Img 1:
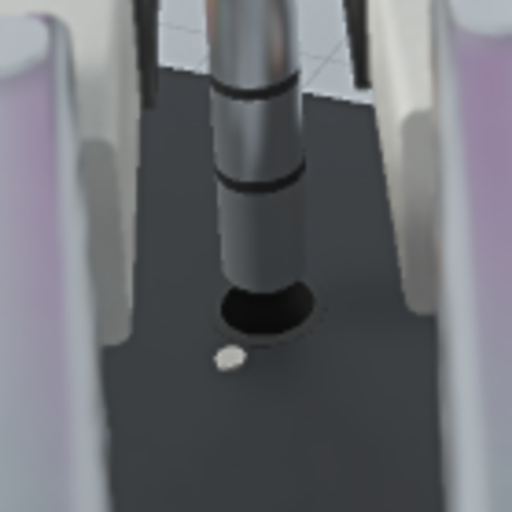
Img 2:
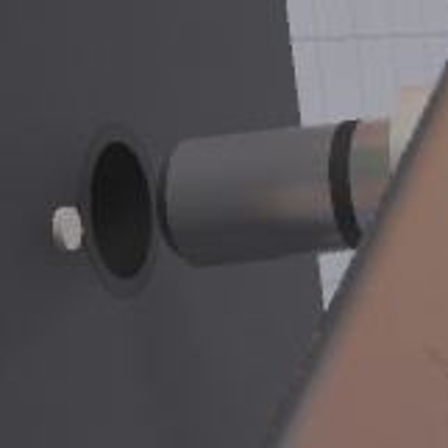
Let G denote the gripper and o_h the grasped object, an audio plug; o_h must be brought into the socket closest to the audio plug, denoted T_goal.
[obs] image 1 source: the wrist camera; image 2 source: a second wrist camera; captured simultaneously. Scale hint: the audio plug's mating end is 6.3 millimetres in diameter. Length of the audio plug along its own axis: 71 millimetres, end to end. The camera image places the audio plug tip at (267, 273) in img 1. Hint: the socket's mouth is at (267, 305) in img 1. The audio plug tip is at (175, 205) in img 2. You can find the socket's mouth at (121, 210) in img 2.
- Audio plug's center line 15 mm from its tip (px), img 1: (256, 93)
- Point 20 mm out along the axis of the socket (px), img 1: (253, 65)
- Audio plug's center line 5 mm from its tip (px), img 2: (273, 194)
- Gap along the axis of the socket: 0.27 cm
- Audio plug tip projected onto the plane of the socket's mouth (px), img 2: (121, 211)
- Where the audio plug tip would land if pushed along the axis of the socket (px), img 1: (269, 305)
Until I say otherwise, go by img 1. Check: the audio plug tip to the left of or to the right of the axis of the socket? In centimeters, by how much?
0.01 cm right
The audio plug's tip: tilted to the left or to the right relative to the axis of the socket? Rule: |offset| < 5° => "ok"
ok
